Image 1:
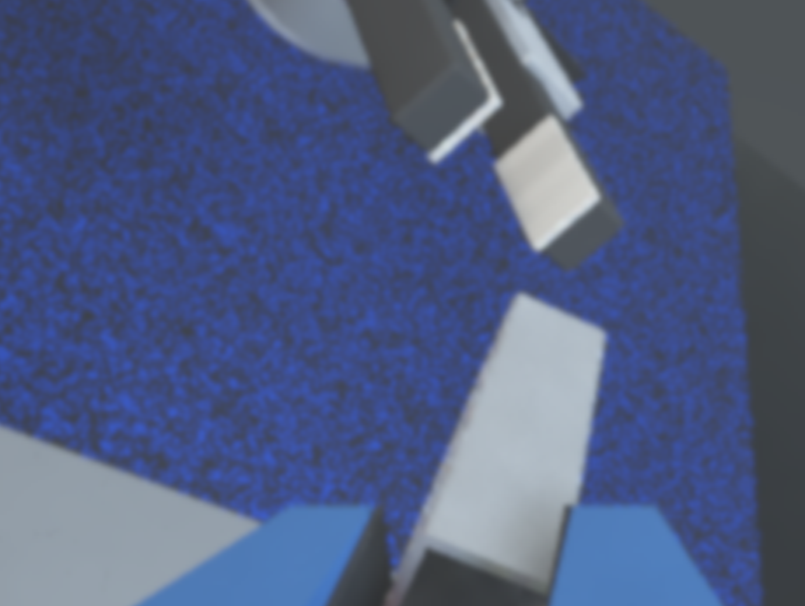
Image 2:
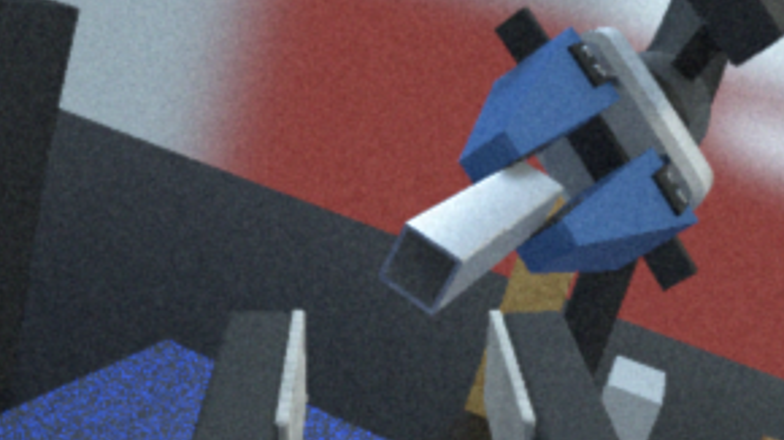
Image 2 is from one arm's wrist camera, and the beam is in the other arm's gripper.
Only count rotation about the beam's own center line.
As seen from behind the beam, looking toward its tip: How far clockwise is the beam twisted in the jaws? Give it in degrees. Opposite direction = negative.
26
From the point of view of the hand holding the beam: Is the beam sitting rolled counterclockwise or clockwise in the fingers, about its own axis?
clockwise
